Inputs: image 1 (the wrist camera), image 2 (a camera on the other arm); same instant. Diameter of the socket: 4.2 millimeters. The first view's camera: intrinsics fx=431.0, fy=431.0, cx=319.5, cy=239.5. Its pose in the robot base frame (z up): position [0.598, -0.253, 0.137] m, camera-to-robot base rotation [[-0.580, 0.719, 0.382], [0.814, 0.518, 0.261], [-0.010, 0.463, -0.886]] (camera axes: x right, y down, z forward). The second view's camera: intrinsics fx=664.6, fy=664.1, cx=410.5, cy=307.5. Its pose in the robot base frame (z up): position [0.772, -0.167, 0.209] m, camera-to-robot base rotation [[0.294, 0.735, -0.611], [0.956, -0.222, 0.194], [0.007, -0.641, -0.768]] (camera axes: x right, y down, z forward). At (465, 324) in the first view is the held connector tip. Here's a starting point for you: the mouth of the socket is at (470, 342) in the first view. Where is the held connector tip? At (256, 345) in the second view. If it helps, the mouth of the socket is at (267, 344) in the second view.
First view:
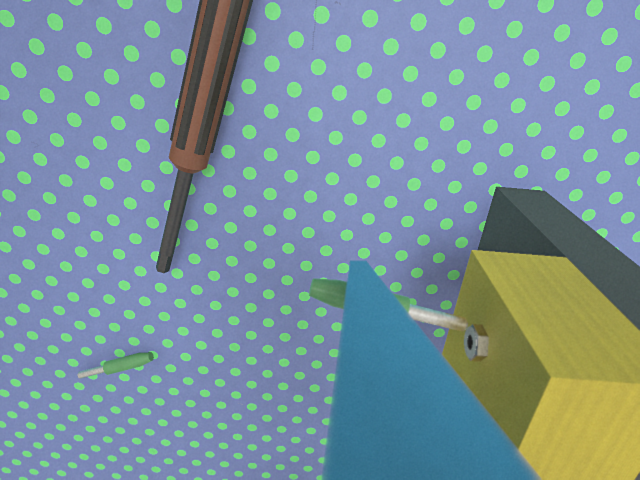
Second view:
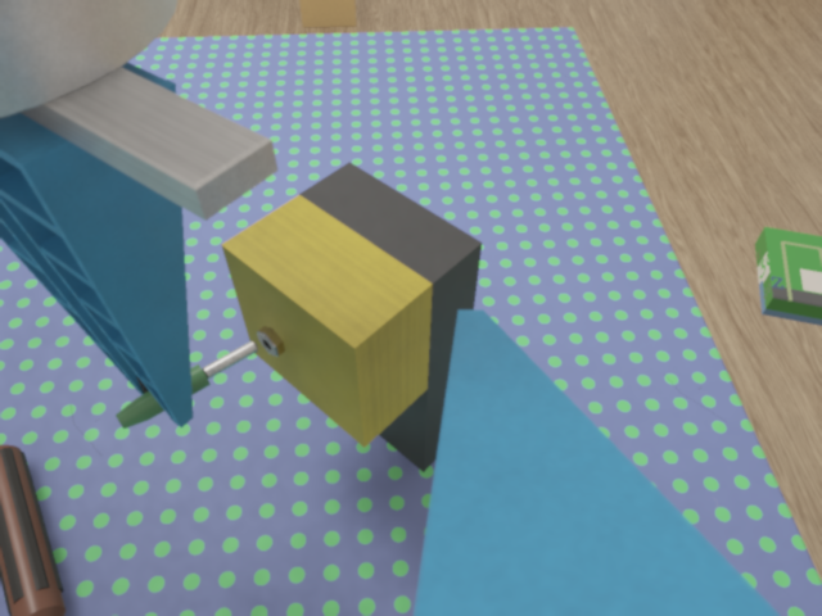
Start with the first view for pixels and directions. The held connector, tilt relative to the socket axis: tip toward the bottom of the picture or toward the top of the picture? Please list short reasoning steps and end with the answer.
Tip at (465, 324)
30 mm back along its center line: (363, 299)
If it were straight, that would be at (359, 316)
The difference has a component of 16.8 px toward the top of the picture
At about 3.65 px/mm, that's 16.8 / 3.65 = 4.6 mm
Its tail end leans asin(4.6 / 30) = 9° that way, so its tip points toward the bottom of the picture
Final answer: Down
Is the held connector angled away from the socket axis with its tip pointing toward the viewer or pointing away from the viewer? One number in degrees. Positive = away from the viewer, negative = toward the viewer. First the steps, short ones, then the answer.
If it were straight, the held connector would be seen about 69° from end-on
It's seen about 64° from end-on
Its tail end leans 69 - 64 = 5° toward the viewer, so its tip points away from the viewer
Final answer: 5
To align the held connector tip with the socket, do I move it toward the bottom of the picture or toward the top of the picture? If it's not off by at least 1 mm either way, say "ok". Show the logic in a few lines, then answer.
Tip at (465, 324), socket at (470, 342)
Gap along the axis ≈ 1.6 mm
Pushed straight in, it lands at (471, 325)
Its miss has a component of 17.0 px toward the top of the picture
Scale that way ≈ 3.63 px/mm
Offset = 17.0 / 3.63 = 4.7 mm
Final answer: Down
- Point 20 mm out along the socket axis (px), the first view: (399, 337)
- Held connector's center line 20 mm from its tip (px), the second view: (198, 377)
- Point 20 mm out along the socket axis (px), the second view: (214, 384)
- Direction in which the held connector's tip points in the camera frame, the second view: [0.80, -0.48, 0.38]
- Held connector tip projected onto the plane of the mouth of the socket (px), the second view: (260, 342)
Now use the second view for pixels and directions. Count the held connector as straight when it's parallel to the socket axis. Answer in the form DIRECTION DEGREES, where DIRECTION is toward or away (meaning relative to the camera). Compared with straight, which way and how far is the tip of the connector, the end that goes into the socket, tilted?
toward 7
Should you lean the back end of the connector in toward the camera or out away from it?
toward
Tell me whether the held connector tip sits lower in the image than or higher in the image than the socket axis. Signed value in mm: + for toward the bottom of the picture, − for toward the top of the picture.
-1.9
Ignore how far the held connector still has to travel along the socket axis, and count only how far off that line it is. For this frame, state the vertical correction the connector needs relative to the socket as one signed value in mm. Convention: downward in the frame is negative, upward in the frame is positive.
-1.9 mm
